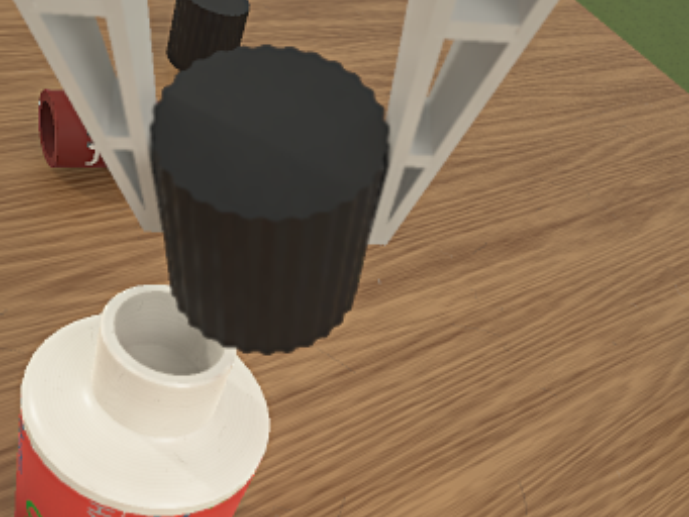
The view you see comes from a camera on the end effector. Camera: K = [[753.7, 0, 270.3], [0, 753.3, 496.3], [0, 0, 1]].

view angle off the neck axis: 46 degrees
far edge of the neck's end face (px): (186, 290)
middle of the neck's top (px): (170, 331)
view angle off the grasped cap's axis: 39 degrees
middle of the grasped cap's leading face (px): (263, 275)
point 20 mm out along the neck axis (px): (191, 256)
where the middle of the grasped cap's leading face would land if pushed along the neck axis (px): (227, 369)
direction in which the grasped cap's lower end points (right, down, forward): [-0.04, 0.39, 0.92]
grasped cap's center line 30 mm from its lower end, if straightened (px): (323, 120)
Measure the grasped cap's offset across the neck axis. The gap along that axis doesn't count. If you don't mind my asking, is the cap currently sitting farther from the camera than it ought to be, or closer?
closer
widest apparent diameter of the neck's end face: 135 px
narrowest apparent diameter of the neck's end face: 94 px
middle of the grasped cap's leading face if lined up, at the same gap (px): (198, 232)
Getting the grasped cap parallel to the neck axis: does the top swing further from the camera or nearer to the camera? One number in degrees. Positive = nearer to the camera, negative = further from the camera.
-13
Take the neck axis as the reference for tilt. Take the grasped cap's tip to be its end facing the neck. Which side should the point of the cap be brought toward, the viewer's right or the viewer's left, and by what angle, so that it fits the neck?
The viewer's left, 13°
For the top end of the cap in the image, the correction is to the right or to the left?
right
